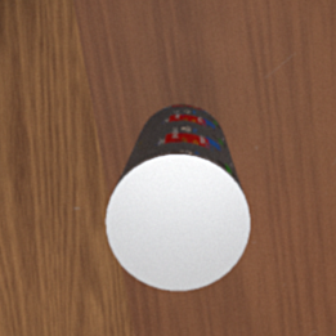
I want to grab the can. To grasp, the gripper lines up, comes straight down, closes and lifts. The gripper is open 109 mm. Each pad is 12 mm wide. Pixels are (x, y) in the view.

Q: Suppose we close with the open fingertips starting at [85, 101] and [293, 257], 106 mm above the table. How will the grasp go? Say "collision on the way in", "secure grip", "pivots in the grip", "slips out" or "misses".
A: secure grip
